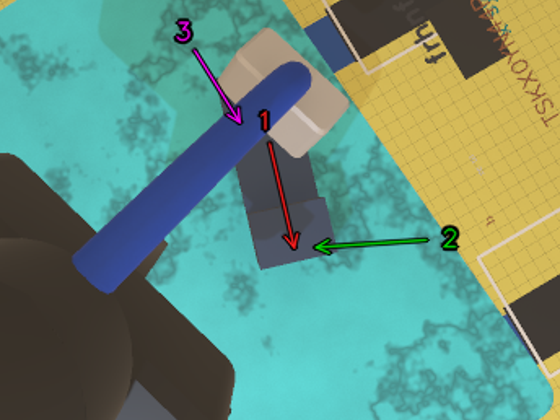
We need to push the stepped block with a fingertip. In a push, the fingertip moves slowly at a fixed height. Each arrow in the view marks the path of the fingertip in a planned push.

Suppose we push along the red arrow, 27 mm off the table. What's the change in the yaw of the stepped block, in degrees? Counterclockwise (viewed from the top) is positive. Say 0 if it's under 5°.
0
